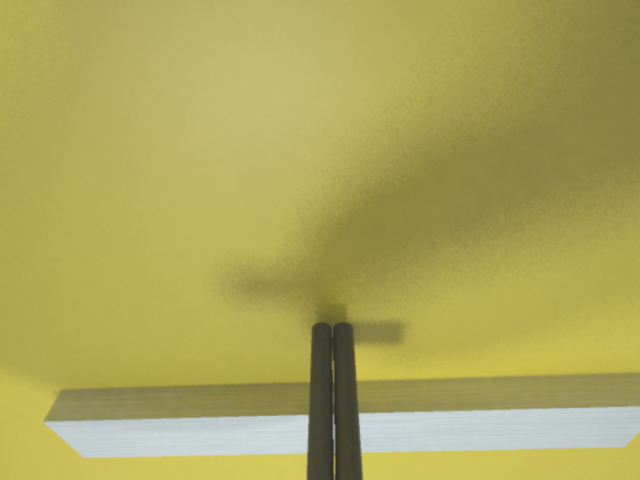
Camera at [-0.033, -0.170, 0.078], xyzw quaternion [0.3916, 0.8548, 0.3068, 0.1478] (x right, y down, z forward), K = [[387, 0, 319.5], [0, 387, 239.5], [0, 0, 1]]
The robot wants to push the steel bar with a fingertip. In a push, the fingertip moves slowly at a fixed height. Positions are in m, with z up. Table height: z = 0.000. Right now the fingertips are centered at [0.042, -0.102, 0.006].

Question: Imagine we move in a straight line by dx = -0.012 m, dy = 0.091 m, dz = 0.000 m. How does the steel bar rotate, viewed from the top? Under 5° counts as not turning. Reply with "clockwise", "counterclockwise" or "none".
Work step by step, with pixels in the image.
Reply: The push goes from [332, 345] to [527, 423].
In the image, it goes mostly right.
The center of mass is at [340, 418].
The push's line passes above the center of mass.
Pushing right, above the center of mass, turns it clockwise.
Answer: clockwise

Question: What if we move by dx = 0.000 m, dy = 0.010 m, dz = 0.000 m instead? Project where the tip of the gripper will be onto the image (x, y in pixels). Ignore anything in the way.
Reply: [356, 357]
